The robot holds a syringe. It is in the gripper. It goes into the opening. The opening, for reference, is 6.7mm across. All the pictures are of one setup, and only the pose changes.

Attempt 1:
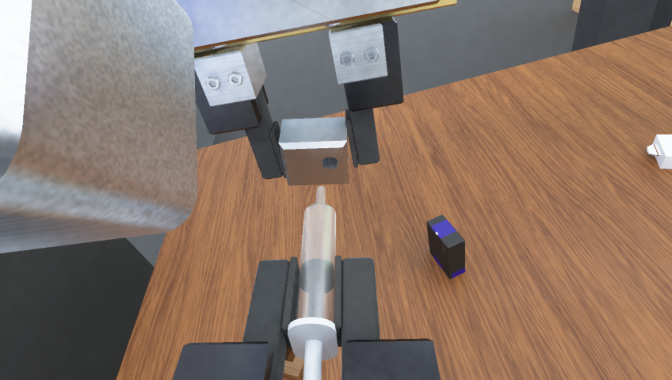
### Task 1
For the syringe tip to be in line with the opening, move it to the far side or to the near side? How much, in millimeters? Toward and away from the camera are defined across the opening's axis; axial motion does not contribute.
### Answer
0.5 mm to the near side

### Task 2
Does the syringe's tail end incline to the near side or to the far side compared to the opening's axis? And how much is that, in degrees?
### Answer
5 degrees to the near side

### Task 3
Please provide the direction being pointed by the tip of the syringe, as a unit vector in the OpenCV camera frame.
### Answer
[-0.01, -0.68, 0.73]

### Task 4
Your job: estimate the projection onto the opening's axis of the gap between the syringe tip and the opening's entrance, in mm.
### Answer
13.1

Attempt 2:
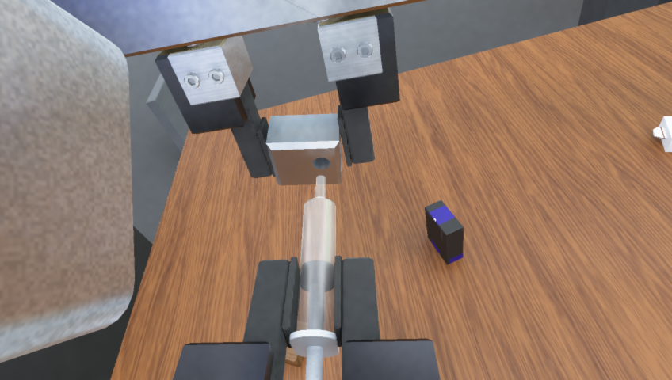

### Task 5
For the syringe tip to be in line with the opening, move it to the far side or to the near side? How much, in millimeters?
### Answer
0.0 mm

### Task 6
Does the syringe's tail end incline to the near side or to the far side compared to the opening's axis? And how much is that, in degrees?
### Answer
0 degrees

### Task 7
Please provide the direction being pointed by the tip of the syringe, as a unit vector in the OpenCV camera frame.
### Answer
[-0.01, -0.79, 0.61]

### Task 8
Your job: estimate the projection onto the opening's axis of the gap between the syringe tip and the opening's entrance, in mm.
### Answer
6.8

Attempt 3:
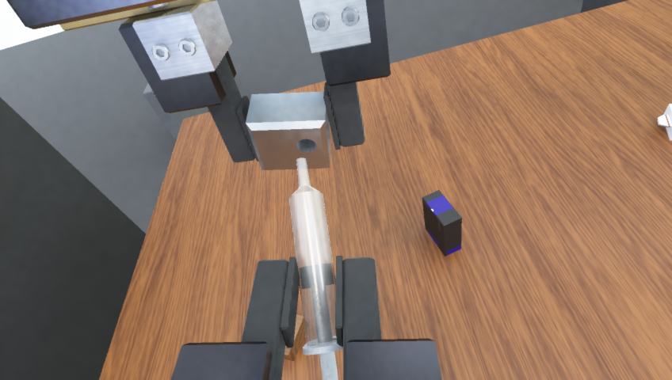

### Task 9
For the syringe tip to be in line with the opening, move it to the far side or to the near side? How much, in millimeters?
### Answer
1.0 mm to the far side

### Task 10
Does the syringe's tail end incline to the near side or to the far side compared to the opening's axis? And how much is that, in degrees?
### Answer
19 degrees to the far side

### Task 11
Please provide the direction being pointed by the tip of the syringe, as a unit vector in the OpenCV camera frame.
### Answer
[-0.15, -0.95, 0.28]

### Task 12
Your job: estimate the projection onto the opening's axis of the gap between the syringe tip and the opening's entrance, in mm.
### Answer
7.1

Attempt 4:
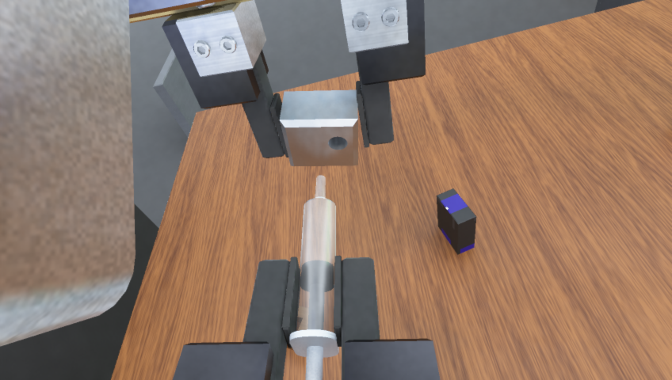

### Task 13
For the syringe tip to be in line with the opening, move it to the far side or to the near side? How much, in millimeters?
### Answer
10.6 mm to the near side

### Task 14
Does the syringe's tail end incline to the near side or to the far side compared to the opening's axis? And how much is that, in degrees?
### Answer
2 degrees to the near side

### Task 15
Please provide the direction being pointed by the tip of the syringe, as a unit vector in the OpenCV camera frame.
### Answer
[-0.01, -0.79, 0.61]

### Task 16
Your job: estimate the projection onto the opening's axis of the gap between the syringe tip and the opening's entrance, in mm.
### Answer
7.3

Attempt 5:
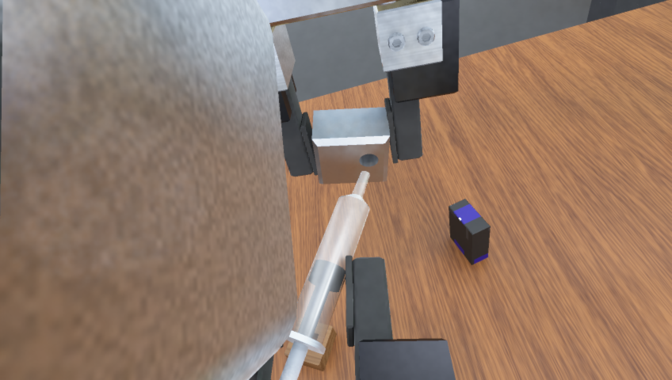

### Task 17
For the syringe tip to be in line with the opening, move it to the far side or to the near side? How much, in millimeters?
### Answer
1.1 mm to the near side

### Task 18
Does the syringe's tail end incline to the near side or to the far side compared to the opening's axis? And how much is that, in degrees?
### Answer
7 degrees to the far side

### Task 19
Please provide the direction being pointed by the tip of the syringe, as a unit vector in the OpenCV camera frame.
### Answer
[0.33, -0.83, 0.45]

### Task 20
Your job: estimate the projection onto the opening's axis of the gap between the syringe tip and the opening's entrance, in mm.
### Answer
4.8

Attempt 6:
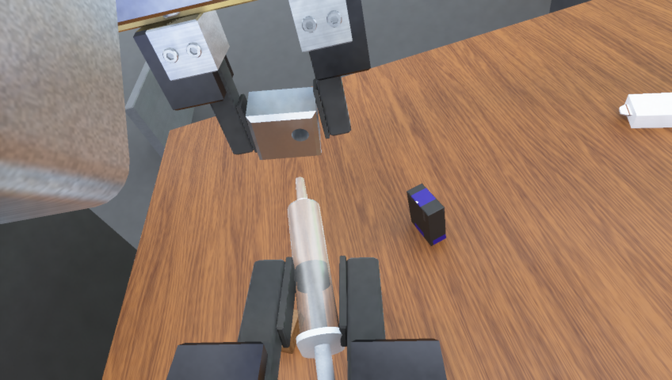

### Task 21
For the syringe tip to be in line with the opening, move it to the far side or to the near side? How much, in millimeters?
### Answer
2.6 mm to the near side

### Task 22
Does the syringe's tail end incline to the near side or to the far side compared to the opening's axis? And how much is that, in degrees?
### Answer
1 degree to the near side

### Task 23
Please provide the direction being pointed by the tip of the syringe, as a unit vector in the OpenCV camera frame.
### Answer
[-0.17, -0.78, 0.60]

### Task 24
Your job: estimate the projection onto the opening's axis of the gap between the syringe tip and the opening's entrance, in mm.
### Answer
20.0
